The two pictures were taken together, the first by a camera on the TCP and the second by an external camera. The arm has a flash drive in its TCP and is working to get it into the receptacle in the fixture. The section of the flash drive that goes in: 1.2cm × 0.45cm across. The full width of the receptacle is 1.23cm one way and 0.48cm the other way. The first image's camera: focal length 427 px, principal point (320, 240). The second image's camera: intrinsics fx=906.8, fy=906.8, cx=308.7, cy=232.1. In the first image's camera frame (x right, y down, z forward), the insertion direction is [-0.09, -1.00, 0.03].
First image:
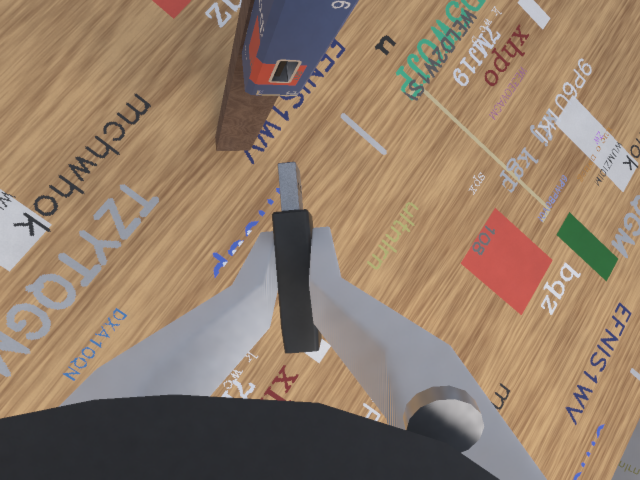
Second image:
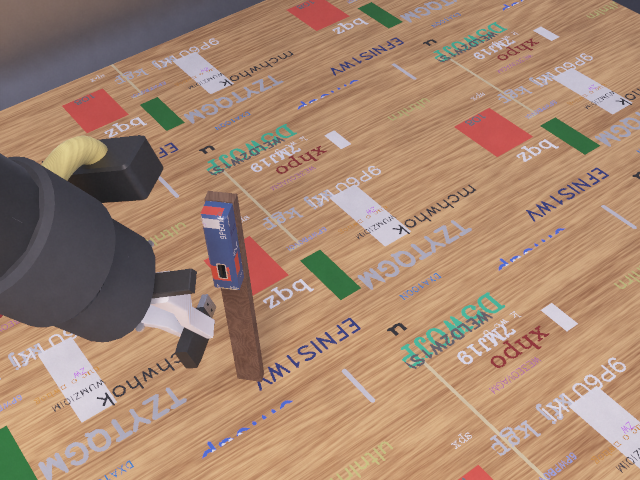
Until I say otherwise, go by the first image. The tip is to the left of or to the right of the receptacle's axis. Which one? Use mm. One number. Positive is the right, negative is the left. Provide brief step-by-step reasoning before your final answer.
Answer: Tip at (289, 166), receptacle at (284, 71)
Gap along the axis ≈ 25.0 mm
Pushed straight in, it lands at (281, 71)
Its miss has a component of 3.3 px to the left
Scale that way ≈ 3.86 px/mm
Offset = 3.3 / 3.86 = 0.9 mm
So: -0.9

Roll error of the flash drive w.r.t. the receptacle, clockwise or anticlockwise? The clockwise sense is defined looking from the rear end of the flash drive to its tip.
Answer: anticlockwise
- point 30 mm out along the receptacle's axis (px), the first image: (294, 186)
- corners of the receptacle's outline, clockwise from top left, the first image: (280, 60), (299, 61), (288, 81), (271, 81)
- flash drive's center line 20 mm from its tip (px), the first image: (295, 244)
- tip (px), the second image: (209, 300)
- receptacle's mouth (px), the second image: (222, 271)
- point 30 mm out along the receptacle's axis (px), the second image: (208, 307)
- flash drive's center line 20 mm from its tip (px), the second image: (199, 325)
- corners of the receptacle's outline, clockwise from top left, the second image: (217, 264), (224, 265), (226, 278), (219, 277)
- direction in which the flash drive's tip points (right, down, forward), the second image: [0.21, -0.69, 0.69]
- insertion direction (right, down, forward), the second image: [0.21, -0.70, 0.69]
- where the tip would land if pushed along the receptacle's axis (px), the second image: (220, 270)

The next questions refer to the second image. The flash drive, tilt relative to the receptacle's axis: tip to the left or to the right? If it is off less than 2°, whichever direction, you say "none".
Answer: none
